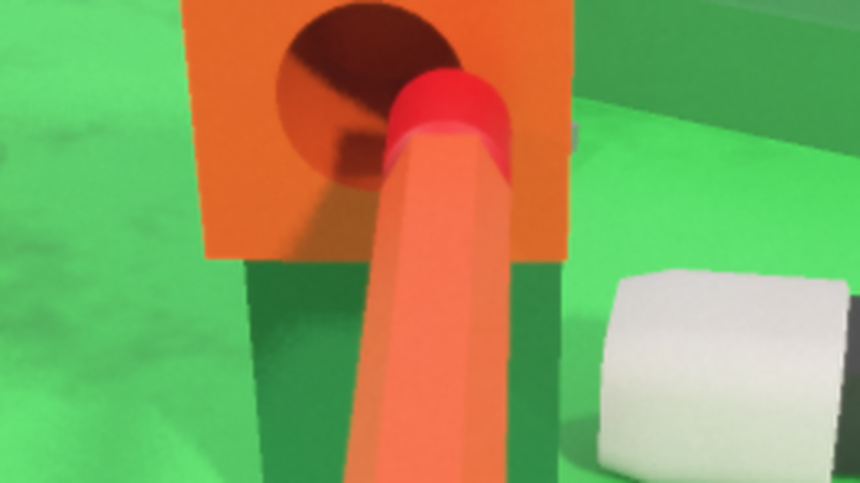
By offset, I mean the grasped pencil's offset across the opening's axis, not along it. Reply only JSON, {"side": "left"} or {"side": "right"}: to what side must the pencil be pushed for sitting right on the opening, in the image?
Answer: {"side": "left"}
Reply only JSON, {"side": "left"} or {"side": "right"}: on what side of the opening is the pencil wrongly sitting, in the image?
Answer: {"side": "right"}
